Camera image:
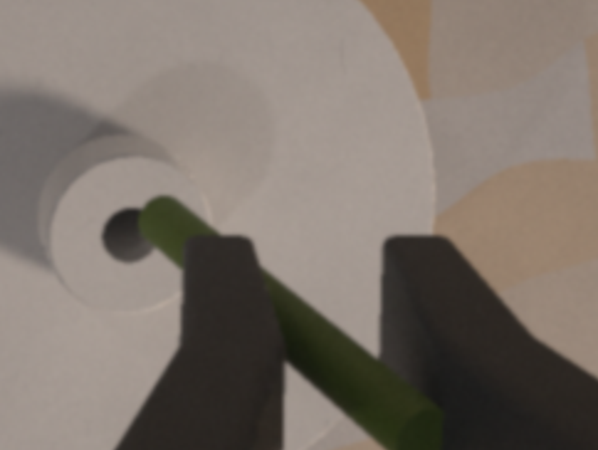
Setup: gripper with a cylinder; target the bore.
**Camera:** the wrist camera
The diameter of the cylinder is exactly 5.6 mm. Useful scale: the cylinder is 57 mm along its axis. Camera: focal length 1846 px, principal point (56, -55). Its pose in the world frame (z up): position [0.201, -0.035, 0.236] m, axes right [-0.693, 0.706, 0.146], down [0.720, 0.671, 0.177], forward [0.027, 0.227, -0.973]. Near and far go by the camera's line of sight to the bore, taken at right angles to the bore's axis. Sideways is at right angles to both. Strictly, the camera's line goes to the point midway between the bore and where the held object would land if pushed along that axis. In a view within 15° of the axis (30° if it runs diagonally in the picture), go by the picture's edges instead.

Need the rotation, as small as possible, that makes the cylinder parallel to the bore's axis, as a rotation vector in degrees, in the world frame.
[8, 7, 0]
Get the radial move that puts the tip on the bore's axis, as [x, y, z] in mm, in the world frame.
[5.1, 3.1, 0.0]
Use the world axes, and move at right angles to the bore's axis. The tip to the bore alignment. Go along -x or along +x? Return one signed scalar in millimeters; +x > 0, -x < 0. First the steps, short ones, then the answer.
Move right ≈ -4.0 mm, along [-0.96, 0.27, 0.00]
Move farther from the camera ≈ 4.4 mm, along [0.27, 0.96, 0.00]
x: -4.0 × -0.96 + 4.4 × 0.27 = 5.0 mm
Answer: 5.0
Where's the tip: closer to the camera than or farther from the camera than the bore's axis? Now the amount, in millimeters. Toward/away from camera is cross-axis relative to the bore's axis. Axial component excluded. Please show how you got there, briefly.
Tip at (161, 219), bore at (130, 235)
Gap along the axis ≈ 11.7 mm
Pushed straight in, it lands at (141, 187)
Its miss has a component of 35.1 px closer to the camera
Scale that way ≈ 8.01 px/mm
Offset = 35.1 / 8.01 = 4.4 mm
Answer: closer, 4.4 mm
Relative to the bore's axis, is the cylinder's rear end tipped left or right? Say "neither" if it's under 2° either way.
right
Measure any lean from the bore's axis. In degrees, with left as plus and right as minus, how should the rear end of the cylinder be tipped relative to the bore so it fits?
+9°
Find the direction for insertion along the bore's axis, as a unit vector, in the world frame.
[0.00, 0.00, -1.00]
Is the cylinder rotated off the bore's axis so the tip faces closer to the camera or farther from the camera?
closer
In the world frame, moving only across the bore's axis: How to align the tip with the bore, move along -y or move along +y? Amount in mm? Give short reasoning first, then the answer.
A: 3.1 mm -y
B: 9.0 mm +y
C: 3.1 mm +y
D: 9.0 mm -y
Move right ≈ -4.0 mm, along [-0.96, 0.27, 0.00]
Move farther from the camera ≈ 4.4 mm, along [0.27, 0.96, 0.00]
y: -4.0 × 0.27 + 4.4 × 0.96 = 3.1 mm
Answer: C
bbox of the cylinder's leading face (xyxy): [138, 195, 185, 243]
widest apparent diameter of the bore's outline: 58 px
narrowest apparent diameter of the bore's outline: 54 px
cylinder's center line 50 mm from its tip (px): (382, 403)
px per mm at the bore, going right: 8.5
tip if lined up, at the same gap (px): (149, 269)
